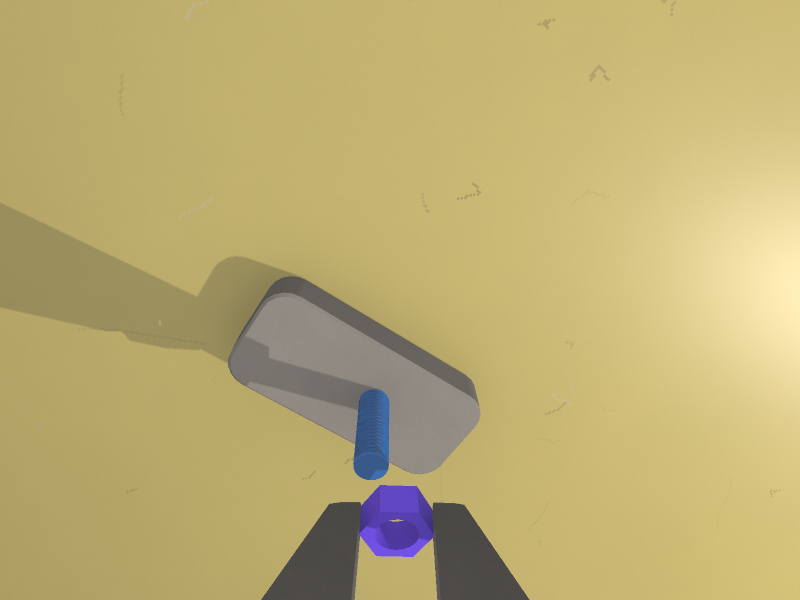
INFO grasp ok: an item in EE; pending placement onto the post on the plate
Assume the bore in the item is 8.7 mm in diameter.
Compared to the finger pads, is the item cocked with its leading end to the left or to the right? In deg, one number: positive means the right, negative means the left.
-2
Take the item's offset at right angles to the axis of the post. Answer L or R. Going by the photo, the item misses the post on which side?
R
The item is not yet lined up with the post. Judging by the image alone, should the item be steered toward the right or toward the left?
Toward the left
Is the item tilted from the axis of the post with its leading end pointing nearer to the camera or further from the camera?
nearer
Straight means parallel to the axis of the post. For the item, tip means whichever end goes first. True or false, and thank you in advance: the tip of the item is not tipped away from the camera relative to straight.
True
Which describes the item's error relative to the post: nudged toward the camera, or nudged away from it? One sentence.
It's nudged away from the camera.
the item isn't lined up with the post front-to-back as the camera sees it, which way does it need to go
forward, toward the camera
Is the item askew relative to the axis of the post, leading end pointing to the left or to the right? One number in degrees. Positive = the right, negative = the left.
-1
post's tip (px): (370, 467)
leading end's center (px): (396, 506)
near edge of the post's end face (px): (371, 452)
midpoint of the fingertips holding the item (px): (396, 512)
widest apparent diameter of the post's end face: 35 px
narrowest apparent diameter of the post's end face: 28 px
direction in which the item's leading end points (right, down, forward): [-0.03, -0.49, 0.87]
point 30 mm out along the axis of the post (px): (365, 587)
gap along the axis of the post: 9 mm
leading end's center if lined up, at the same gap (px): (369, 496)
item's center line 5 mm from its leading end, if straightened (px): (396, 525)
